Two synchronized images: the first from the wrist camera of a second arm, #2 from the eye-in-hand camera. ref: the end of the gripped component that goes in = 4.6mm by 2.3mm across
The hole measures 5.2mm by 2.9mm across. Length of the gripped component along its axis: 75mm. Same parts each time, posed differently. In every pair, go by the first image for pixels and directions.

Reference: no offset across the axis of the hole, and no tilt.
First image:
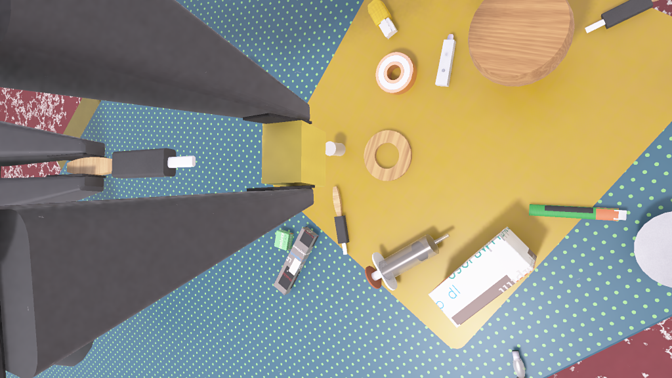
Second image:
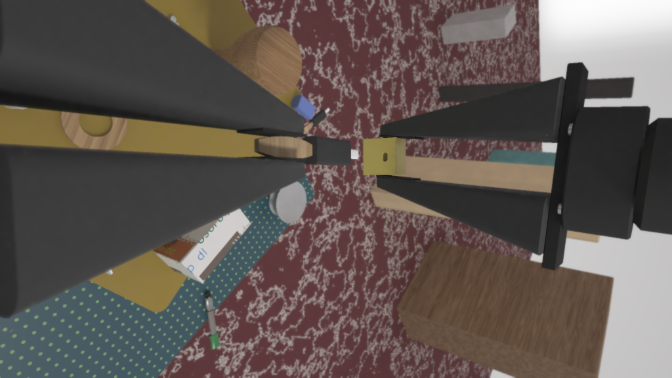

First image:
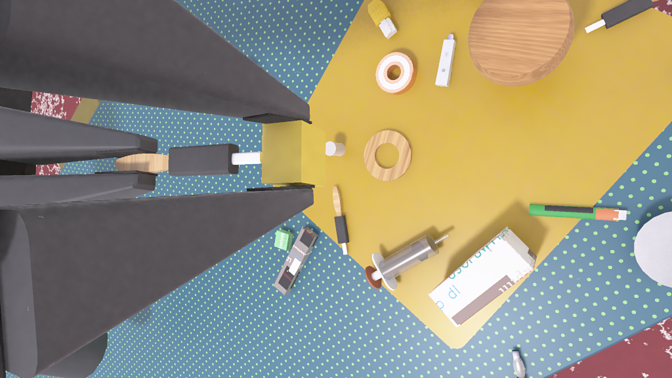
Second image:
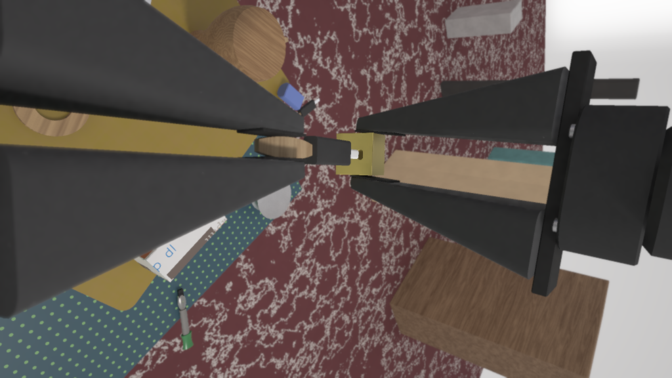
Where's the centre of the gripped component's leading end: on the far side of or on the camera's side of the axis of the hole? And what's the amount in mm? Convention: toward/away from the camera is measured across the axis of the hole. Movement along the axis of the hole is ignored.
0 mm
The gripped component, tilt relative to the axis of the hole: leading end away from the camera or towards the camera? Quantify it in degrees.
0°
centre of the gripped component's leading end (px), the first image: [261, 157]
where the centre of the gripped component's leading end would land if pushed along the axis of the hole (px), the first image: [271, 157]
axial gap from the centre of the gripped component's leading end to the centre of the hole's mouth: 4 mm

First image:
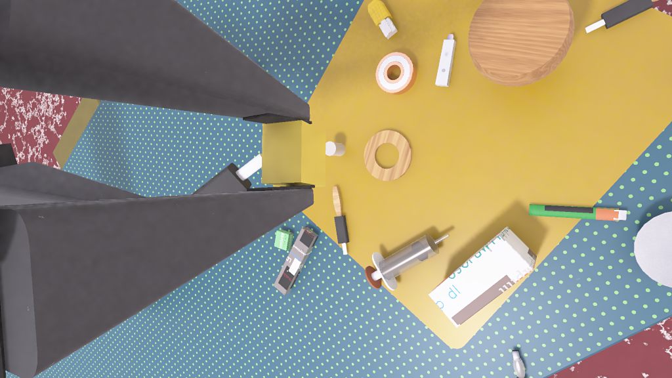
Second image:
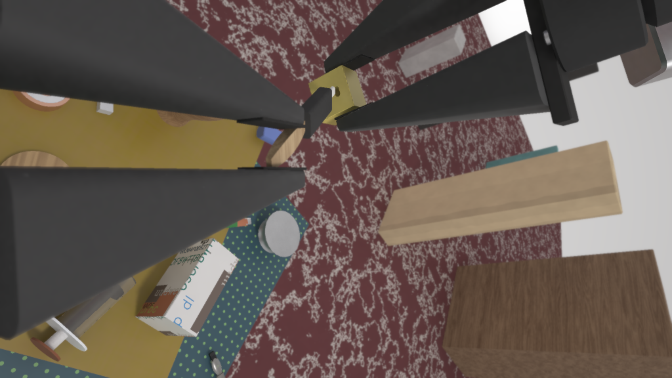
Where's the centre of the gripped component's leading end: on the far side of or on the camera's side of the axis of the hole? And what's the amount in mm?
0 mm
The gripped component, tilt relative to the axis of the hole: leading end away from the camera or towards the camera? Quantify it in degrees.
away, 5°
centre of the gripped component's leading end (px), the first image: [263, 157]
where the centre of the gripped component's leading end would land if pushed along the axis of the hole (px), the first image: [271, 157]
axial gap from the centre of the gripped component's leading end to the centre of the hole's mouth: 4 mm

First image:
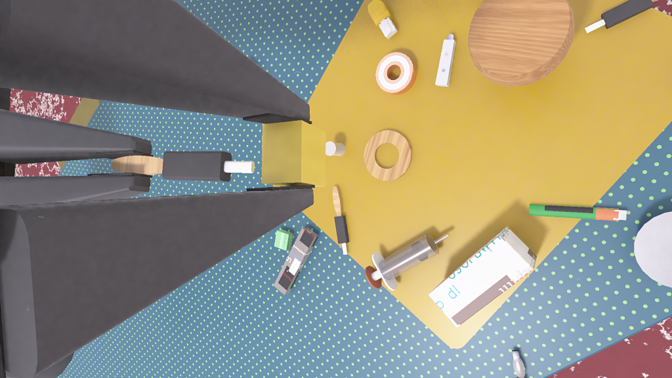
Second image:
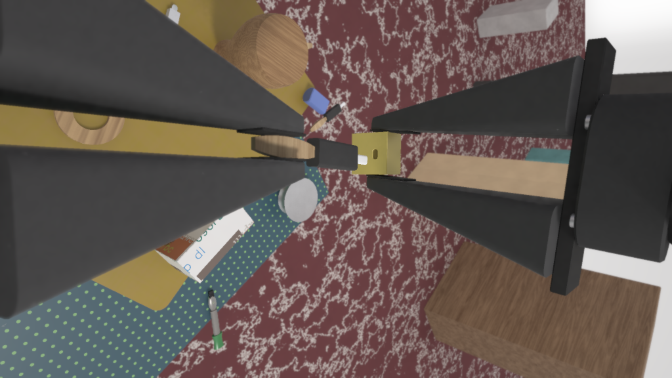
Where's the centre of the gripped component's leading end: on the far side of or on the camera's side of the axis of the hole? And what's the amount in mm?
0 mm
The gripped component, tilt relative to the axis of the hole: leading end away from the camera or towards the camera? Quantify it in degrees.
towards, 1°
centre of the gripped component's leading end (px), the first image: [252, 167]
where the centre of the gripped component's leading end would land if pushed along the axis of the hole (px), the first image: [272, 166]
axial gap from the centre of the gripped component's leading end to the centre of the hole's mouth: 9 mm

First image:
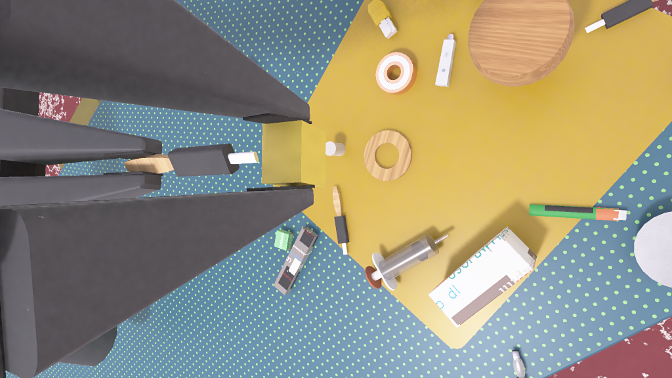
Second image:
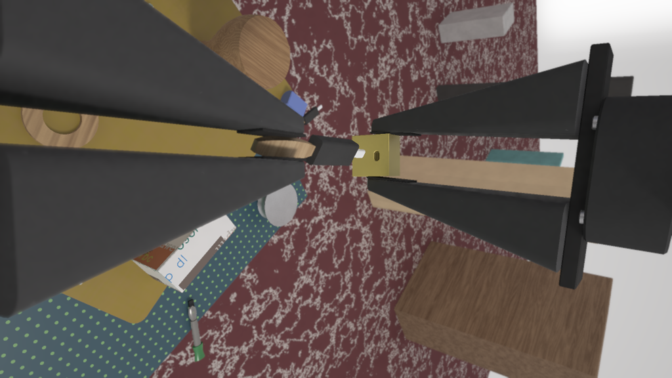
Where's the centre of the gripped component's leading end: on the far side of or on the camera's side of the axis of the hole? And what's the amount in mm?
far side, 4 mm
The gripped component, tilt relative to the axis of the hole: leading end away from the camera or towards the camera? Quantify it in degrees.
towards, 4°
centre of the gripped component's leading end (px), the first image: [256, 157]
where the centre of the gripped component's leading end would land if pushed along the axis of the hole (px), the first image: [276, 155]
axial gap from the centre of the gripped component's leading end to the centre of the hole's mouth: 9 mm

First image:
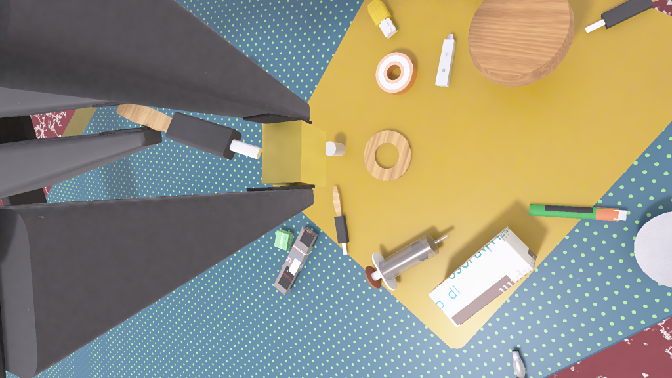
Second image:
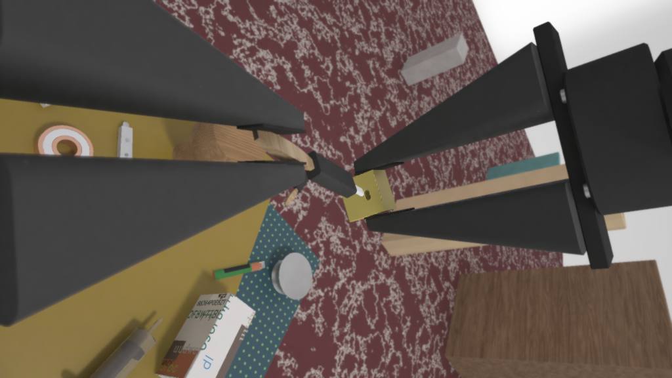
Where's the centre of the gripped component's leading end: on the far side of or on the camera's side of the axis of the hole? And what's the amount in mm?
0 mm
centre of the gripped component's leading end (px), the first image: [259, 153]
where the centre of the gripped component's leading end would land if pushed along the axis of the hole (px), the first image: [271, 152]
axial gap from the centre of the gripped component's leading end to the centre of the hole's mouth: 6 mm
